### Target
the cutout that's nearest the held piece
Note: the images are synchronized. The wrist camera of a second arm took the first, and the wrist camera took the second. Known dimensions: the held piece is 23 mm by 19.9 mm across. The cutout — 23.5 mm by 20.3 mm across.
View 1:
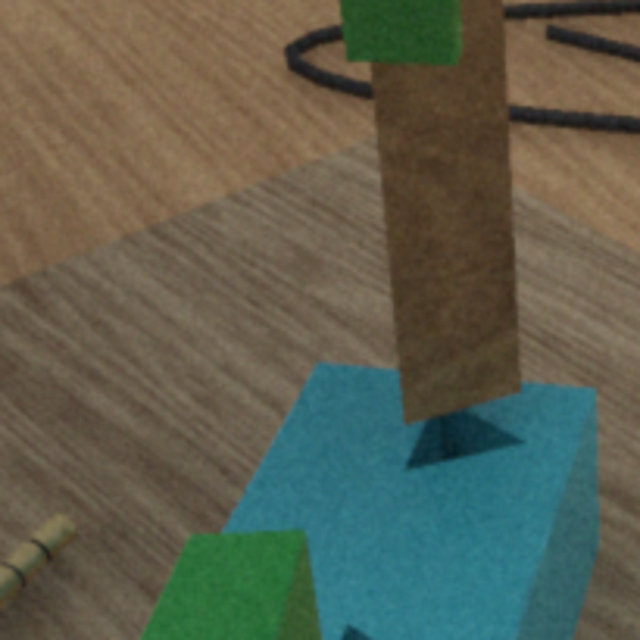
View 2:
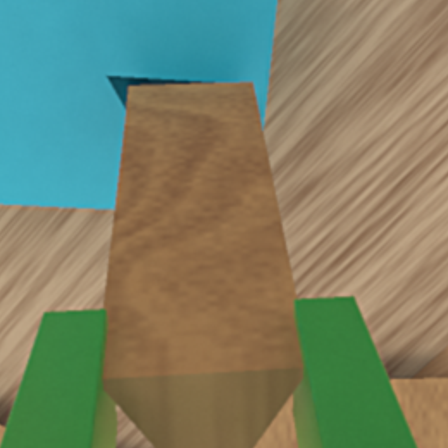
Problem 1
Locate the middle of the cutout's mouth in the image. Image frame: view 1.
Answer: (456, 435)
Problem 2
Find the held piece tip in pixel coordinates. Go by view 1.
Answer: (450, 389)
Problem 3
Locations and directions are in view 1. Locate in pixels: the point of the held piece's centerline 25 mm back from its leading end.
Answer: (442, 276)
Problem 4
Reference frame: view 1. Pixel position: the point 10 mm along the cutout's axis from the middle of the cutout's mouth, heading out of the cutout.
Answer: (453, 392)
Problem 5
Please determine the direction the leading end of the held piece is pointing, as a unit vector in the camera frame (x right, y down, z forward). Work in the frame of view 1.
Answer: [-0.04, 0.84, 0.55]
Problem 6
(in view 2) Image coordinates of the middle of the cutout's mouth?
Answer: (165, 111)
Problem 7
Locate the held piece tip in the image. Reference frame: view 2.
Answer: (192, 116)
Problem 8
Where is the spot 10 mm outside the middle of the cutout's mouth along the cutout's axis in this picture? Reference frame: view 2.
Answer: (165, 132)
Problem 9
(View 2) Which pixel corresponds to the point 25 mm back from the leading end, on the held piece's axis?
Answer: (195, 176)
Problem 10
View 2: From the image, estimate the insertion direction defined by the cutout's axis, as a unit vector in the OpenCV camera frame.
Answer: [-0.08, -0.46, 0.88]
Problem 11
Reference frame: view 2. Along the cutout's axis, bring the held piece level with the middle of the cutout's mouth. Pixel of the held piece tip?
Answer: (192, 103)
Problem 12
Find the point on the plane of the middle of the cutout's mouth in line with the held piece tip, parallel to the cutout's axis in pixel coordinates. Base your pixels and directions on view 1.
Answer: (452, 418)
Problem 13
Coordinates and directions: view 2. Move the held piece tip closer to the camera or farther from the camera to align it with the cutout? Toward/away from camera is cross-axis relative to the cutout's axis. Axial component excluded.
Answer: Farther
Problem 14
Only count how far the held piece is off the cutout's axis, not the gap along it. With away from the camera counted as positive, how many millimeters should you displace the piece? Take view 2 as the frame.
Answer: 2 mm
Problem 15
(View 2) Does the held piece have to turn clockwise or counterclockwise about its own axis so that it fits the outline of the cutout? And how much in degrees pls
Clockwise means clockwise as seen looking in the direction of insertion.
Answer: 6.0° clockwise
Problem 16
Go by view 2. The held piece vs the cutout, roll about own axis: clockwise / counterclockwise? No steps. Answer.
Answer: Counterclockwise
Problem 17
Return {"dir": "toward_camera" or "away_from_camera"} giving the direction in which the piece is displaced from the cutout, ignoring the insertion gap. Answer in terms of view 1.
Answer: {"dir": "away_from_camera"}
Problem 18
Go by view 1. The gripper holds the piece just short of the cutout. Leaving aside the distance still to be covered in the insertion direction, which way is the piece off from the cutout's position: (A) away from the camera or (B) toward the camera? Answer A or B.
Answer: A
